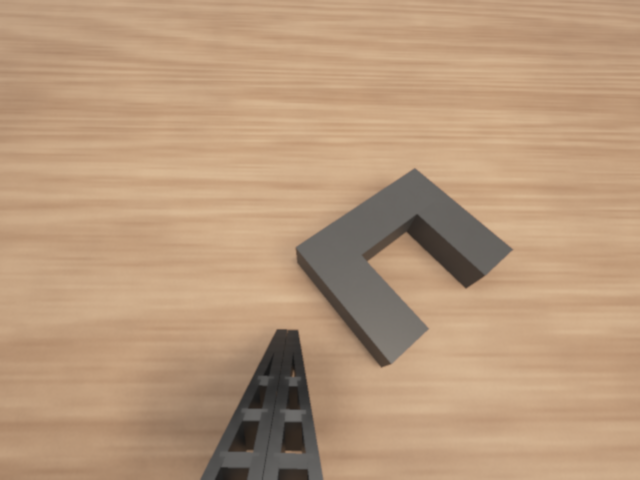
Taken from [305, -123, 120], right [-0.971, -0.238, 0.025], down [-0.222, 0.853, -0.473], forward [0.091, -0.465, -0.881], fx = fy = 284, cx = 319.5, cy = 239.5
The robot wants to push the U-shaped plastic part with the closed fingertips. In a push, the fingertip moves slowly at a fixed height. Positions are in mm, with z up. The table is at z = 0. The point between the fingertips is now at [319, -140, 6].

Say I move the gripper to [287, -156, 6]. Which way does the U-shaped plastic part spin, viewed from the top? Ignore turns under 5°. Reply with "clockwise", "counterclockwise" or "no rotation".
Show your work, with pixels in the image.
The push goes from [287, 335] to [377, 315].
In the image, it goes mostly right.
The center of mass is at [393, 249].
The push's line passes below the center of mass.
Pushing right, below the center of mass, turns it counterclockwise.
Answer: counterclockwise

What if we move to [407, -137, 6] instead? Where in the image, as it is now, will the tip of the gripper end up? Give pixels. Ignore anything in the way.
[79, 288]

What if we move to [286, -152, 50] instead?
[414, 289]

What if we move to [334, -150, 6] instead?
[260, 301]

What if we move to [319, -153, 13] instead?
[296, 297]
